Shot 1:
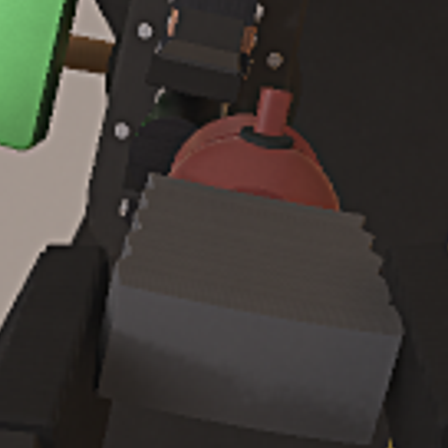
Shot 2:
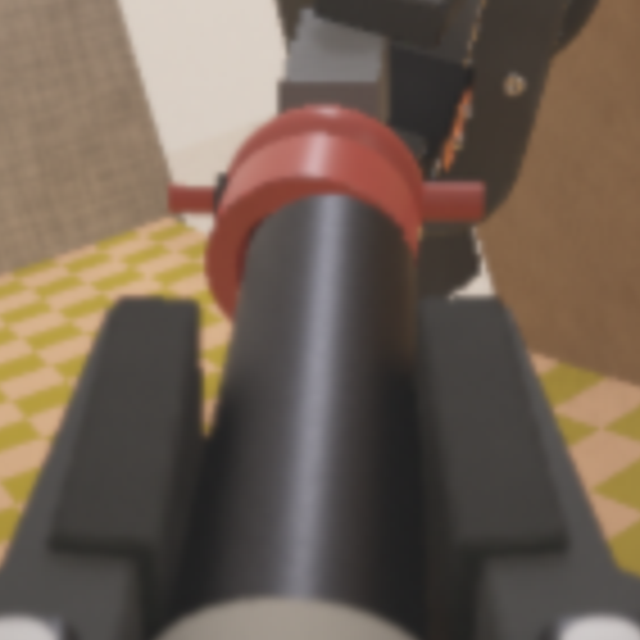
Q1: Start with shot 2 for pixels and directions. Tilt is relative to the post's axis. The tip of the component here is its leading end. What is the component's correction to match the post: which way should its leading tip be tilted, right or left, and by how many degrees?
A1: Right, 2 degrees
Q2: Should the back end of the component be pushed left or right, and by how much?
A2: Left, 2°
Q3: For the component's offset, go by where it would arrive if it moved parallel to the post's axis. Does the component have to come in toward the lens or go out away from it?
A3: in
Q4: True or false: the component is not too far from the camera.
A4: False
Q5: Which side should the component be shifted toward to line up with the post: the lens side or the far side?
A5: the lens side
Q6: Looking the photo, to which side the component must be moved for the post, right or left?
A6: Right
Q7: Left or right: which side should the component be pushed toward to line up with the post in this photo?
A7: right
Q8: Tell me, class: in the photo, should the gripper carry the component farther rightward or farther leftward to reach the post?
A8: It should carry it farther rightward.
